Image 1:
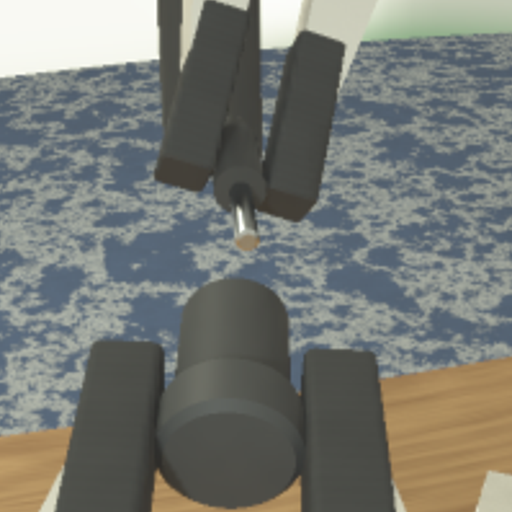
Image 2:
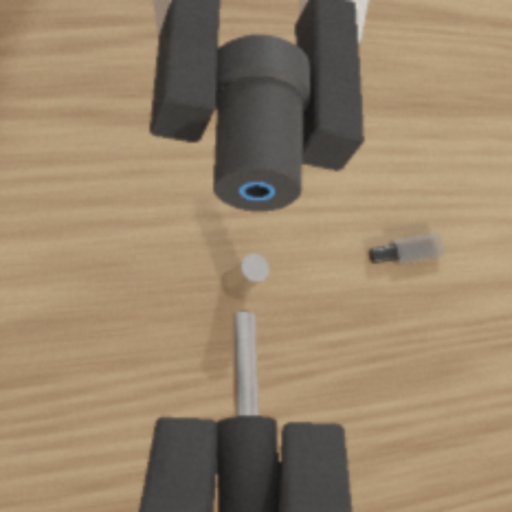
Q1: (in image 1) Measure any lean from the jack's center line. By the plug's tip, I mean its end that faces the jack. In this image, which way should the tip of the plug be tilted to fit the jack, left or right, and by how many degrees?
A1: Left, 5 degrees
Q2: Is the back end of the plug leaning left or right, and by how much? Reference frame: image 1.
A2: Left, 5°
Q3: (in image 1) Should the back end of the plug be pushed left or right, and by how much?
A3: Right, 5°
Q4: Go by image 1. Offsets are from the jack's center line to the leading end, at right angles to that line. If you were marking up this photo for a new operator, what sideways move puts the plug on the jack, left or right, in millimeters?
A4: Left, 2 mm
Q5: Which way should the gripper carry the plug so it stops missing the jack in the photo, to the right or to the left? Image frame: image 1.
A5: It should carry it to the left.
